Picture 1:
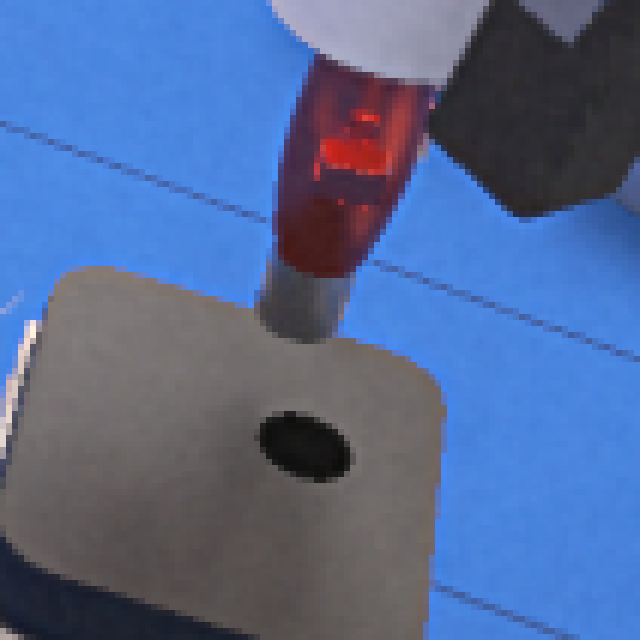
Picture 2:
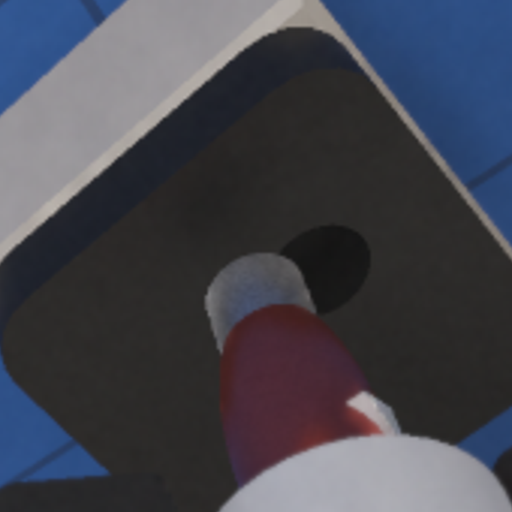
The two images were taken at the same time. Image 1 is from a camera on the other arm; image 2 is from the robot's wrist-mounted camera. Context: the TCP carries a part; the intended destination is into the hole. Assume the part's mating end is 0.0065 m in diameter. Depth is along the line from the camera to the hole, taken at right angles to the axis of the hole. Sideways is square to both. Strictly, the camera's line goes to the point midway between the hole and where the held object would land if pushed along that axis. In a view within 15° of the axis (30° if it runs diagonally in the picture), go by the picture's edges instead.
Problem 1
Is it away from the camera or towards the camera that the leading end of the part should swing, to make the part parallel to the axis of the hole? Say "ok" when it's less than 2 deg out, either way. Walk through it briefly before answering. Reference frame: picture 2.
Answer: Leading end at (253, 292)
20 mm back along its center line: (316, 470)
If it were straight, that would be at (341, 454)
The difference has a component of 3.4 px away from the camera
At about 12.87 px/mm, that's 3.4 / 12.87 = 0.3 mm
Its rear end leans asin(0.3 / 20) = 1° that way, so its leading end points towards the camera
=> ok

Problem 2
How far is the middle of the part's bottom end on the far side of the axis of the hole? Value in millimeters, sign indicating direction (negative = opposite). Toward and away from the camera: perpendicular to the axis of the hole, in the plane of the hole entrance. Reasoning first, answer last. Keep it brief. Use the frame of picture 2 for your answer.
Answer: Picture 2: leading end at (253, 292), hole at (319, 271)
Picture 1: leading end at (296, 315), hole at (305, 446)
Let g be the gap along the axis, d the offset away from picture 2's camera, and s the offset to the right in picture 2
s ≈ -4.3 mm
In picture 2 it looks -1.2 mm out along the axis: 0.56 g + 0.83 d + 0.02 s = -1.2
In picture 1 it looks 8.6 mm out along the axis: 0.76 g - 0.65 d + 0.02 s = 8.6
Solving: g = 6.5 mm, d = -5.7 mm
=> -5.7

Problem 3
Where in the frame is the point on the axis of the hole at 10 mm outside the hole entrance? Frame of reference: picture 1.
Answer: (350, 350)

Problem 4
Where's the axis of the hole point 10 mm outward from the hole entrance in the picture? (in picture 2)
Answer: (362, 342)

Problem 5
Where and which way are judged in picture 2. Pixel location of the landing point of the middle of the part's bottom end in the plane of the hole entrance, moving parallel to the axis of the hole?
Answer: (229, 248)

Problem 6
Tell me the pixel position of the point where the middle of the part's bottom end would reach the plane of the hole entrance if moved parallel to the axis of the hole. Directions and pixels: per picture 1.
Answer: (269, 377)
